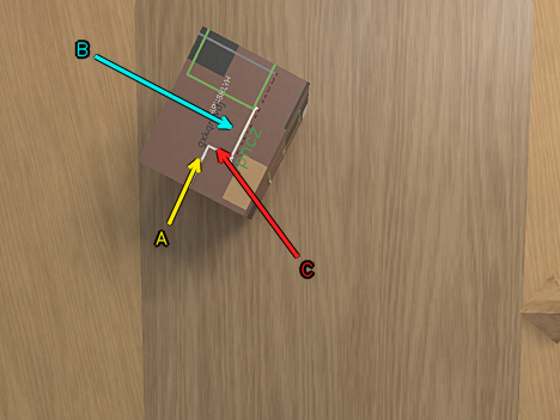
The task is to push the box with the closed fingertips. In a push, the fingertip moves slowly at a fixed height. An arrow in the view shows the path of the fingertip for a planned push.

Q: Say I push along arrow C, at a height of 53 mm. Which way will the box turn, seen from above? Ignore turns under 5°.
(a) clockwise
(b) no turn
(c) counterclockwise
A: a
